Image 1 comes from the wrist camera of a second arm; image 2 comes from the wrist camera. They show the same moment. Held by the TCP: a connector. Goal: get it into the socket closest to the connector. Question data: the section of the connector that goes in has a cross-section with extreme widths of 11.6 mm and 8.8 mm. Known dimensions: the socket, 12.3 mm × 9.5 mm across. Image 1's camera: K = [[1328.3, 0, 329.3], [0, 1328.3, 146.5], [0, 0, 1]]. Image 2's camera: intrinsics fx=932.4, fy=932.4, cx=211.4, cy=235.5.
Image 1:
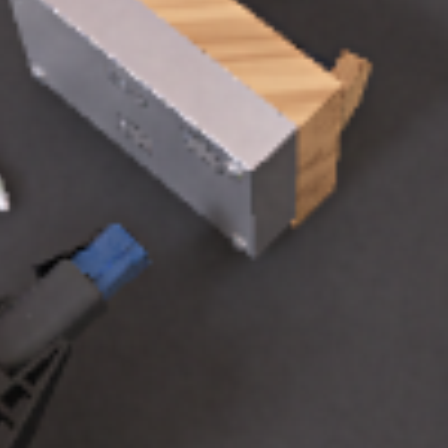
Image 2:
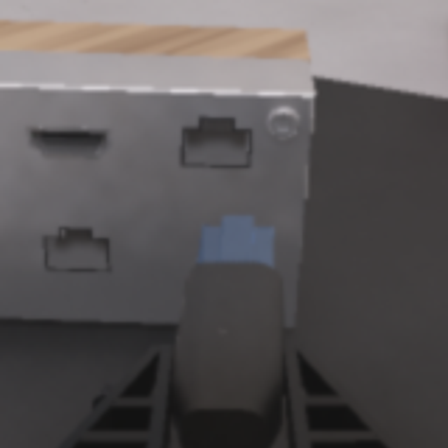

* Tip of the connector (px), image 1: [132, 242]
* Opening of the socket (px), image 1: [201, 151]
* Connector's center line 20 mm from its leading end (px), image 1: [72, 296]
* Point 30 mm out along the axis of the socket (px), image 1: [118, 228]
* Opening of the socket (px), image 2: [216, 147]
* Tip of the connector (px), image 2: [238, 242]
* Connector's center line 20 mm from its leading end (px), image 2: [232, 319]
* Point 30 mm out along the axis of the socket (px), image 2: [211, 230]
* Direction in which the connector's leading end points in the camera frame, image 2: [0.06, -0.56, 0.83]
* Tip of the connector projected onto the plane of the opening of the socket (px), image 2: [239, 159]
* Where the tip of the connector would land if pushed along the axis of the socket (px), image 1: [214, 165]
